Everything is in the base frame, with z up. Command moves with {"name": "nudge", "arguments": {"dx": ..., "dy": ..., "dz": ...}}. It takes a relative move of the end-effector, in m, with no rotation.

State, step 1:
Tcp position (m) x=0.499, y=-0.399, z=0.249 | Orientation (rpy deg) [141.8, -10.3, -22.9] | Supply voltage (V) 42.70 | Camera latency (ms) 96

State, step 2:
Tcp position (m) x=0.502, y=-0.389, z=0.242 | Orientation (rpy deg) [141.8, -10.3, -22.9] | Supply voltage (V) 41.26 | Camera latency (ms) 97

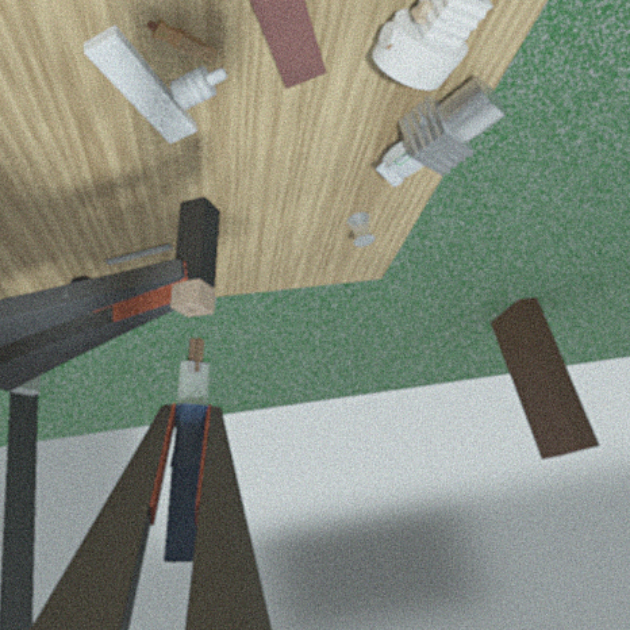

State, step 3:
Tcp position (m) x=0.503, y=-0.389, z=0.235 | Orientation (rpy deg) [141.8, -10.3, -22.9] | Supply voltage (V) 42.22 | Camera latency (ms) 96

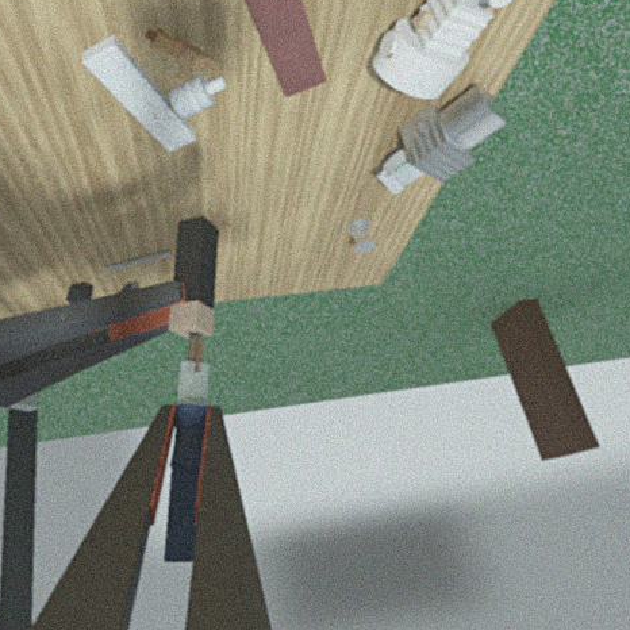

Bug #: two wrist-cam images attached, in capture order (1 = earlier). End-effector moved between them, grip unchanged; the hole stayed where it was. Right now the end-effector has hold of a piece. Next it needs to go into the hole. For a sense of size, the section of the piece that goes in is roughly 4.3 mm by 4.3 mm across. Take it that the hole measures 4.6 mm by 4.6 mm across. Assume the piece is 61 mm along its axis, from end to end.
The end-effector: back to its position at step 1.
{"name": "nudge", "arguments": {"dx": -0.004, "dy": -0.010, "dz": 0.014}}

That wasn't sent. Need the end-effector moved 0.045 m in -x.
{"name": "nudge", "arguments": {"dx": -0.045, "dy": 0.000, "dz": 0.000}}
